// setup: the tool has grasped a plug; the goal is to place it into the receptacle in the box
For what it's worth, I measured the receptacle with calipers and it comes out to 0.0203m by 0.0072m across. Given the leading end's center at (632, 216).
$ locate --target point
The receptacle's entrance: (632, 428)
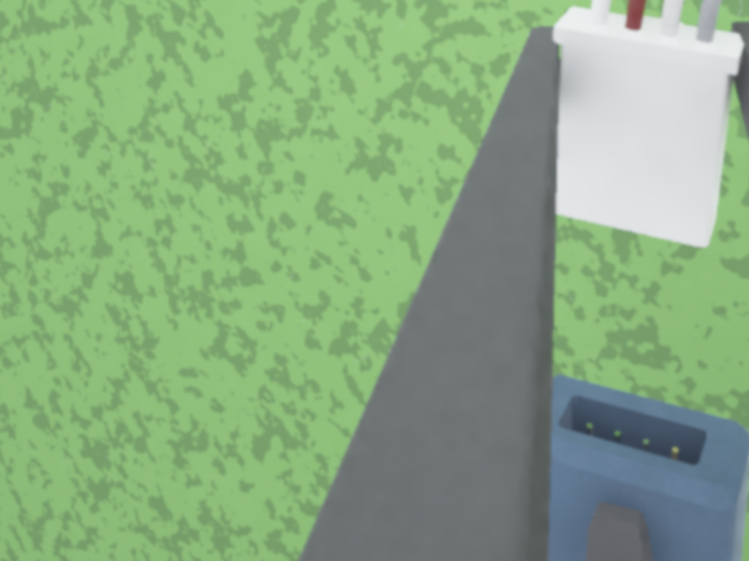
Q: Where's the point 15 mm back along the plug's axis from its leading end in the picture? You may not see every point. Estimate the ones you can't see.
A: (643, 109)

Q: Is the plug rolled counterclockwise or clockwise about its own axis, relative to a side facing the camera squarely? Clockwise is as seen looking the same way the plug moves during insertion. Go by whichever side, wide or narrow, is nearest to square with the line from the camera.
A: clockwise

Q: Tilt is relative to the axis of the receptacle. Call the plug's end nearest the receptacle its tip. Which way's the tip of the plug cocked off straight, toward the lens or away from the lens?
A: Away

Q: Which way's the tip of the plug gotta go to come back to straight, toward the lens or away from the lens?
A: Toward

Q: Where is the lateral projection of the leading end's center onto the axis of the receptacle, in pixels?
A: (642, 195)

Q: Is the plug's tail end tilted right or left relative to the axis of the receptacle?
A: right

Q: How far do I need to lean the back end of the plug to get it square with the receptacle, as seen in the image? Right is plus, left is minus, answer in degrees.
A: -3°

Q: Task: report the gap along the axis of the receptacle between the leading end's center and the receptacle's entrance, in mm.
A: 36.3

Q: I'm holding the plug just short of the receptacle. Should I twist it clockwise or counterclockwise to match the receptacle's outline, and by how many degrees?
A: Clockwise, 3 degrees.

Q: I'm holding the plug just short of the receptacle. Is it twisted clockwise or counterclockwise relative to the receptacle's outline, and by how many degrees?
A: Counterclockwise, 3 degrees.

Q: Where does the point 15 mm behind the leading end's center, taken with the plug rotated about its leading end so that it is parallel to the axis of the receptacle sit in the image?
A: (637, 105)

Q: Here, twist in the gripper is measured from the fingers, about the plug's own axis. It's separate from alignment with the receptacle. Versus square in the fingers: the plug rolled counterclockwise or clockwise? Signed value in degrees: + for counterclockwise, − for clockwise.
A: -16

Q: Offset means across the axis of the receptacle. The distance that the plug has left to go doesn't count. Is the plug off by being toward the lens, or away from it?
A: Toward the lens, 5.9 mm.

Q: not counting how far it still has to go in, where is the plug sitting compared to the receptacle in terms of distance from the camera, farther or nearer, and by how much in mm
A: nearer, 5.9 mm

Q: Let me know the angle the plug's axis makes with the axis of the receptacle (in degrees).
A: 5
